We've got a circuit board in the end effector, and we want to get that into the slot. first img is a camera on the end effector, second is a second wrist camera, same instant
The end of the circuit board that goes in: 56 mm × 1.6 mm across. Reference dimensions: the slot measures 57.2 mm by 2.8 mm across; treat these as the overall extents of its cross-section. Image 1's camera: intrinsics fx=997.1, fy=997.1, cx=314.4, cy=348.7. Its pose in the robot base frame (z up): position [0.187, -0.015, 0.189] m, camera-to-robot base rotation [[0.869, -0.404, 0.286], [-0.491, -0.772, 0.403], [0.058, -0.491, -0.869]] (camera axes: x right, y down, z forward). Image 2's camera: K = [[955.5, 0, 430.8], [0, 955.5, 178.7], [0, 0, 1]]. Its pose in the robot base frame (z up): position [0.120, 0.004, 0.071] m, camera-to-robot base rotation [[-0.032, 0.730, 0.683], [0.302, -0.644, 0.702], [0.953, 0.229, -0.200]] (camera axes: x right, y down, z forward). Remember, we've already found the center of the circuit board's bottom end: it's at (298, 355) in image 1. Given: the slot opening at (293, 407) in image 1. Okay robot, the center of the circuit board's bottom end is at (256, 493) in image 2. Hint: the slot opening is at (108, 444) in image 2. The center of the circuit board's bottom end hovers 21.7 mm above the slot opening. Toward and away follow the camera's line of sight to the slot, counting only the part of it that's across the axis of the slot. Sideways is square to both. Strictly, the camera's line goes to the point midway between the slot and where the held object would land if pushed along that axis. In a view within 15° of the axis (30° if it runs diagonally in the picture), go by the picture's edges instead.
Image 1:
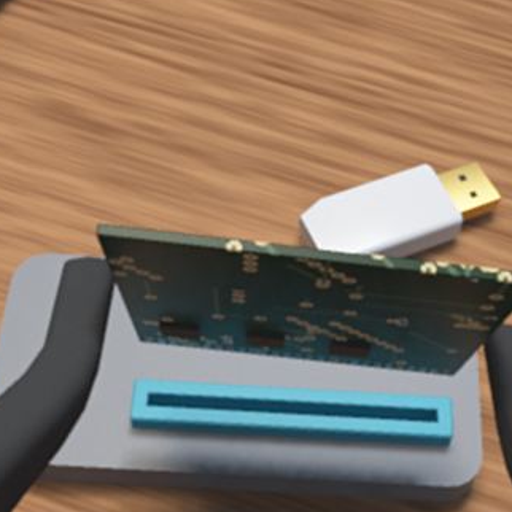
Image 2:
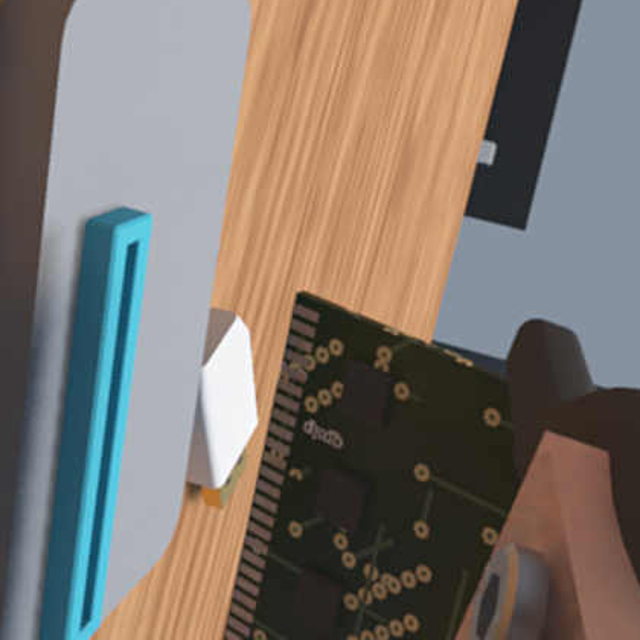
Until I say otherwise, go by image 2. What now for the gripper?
Swing the circuit board's back end 9° up in the image and 12° away from the camera, pivoting on its leading end. Roll it 3° counterclockwise, as seen from its back end. Then guide it straight in.

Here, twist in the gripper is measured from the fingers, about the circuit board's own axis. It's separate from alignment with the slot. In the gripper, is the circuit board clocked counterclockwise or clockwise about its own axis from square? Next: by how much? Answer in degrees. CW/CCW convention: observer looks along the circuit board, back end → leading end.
0°
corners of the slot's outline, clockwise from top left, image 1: (148, 392), (437, 409), (438, 422), (146, 405)
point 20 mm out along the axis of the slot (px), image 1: (297, 358)
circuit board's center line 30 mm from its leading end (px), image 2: (456, 605)
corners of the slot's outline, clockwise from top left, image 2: (127, 245), (139, 240), (91, 621), (79, 634)
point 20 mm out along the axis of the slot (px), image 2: (245, 488)
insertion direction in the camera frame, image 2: [-0.95, -0.23, 0.20]
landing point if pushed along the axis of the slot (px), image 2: (107, 445)
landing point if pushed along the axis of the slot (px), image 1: (293, 408)

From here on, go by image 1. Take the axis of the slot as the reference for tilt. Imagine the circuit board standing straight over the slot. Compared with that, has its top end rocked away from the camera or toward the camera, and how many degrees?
Toward the camera, 15 degrees.

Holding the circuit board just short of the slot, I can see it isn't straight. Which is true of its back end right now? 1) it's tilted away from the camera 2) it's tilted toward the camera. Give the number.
2
